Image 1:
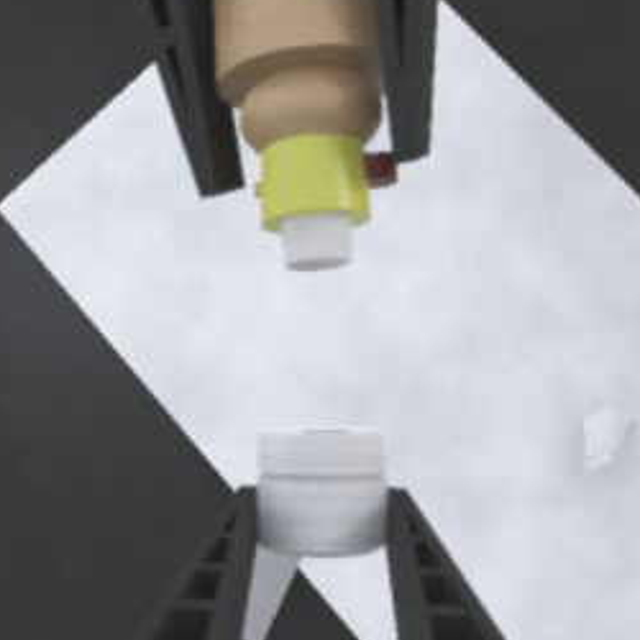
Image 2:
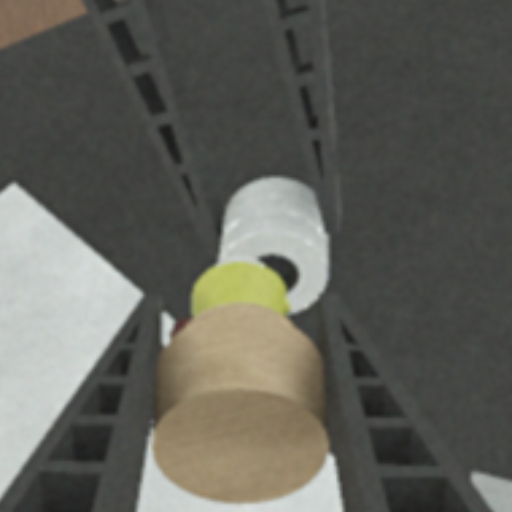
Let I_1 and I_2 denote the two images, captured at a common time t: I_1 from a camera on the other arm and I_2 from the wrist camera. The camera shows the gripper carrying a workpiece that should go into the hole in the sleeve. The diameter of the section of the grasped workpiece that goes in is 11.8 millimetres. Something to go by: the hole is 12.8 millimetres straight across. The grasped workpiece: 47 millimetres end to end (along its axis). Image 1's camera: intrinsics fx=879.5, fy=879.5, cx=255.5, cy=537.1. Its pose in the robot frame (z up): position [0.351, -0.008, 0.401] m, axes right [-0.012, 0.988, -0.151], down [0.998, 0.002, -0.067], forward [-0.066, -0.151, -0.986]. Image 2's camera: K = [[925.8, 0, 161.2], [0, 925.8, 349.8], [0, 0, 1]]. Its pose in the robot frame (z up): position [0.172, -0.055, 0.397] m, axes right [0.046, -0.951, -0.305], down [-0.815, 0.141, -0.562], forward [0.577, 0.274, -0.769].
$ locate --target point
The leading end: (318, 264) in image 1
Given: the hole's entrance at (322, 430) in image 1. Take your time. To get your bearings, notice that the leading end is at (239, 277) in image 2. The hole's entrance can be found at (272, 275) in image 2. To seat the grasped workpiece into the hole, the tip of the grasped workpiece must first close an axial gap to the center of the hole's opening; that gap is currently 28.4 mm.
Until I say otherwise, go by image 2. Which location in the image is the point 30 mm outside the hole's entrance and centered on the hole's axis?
(266, 361)

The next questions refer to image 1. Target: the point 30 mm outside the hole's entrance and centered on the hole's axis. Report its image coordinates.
(324, 275)

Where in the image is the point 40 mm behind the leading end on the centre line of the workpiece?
(305, 15)

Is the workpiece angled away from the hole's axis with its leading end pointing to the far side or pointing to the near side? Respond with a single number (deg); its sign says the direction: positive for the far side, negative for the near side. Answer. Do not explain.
-1

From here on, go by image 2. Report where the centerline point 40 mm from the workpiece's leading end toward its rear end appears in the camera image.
(239, 421)

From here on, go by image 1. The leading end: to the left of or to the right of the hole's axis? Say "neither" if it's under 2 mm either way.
neither

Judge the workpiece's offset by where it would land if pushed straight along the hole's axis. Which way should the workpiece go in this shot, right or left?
It should go right.

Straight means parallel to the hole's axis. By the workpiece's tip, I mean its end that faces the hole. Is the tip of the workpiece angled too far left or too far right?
Too far right

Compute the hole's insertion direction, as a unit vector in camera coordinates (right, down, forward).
[0.00, 0.99, 0.14]

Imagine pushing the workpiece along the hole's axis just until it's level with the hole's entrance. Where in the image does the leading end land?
(316, 432)

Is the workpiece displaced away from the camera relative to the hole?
No

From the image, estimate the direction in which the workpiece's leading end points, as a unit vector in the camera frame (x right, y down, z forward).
[0.06, 0.99, 0.12]

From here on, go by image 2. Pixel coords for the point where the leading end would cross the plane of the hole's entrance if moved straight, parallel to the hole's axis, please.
(248, 198)
